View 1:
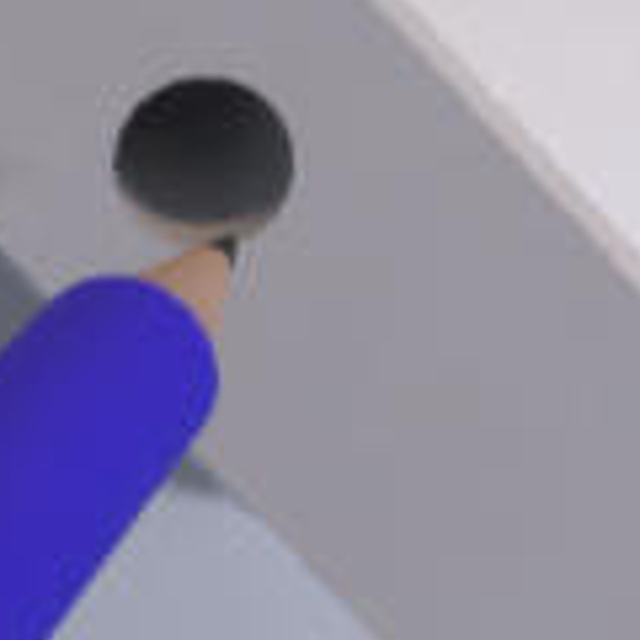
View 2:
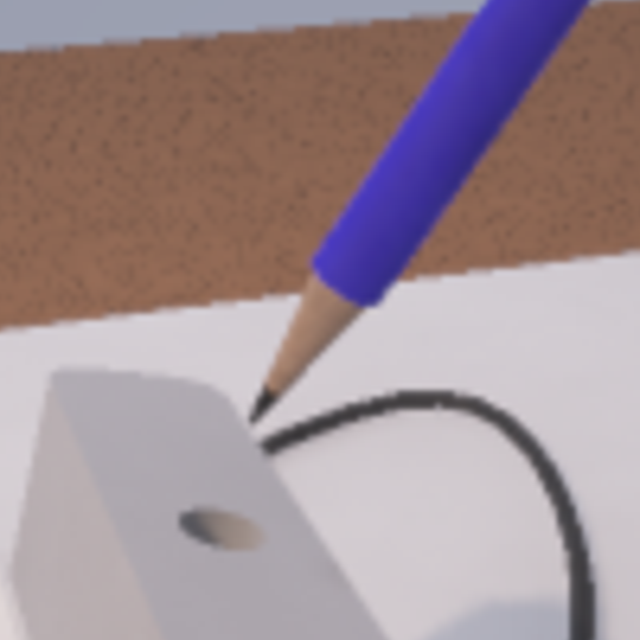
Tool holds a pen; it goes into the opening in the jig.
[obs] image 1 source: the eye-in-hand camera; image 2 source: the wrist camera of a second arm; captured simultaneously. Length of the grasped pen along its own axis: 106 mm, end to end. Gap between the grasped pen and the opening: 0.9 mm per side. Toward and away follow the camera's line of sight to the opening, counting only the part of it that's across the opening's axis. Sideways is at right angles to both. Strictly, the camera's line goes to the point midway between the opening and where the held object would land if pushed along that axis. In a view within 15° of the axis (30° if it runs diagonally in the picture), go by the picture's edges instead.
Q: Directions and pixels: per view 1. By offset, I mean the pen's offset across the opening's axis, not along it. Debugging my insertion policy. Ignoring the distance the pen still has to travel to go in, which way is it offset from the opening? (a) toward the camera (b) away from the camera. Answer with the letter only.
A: b

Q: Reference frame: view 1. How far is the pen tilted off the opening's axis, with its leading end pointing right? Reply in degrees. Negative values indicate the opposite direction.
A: +19

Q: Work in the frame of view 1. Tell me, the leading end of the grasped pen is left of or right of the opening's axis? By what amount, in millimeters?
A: 0.4 mm left
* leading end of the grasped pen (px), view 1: (230, 242)
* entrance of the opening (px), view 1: (203, 163)
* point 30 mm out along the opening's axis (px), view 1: (263, 307)
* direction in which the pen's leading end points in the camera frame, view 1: [0.39, -0.17, 0.91]
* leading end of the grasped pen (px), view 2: (250, 422)
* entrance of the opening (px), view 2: (223, 529)
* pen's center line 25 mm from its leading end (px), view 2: (351, 274)
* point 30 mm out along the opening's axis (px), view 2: (272, 317)
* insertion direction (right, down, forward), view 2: [-0.22, 0.95, 0.22]
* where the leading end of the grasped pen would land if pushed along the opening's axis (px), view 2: (226, 527)
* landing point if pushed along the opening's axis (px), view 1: (202, 175)
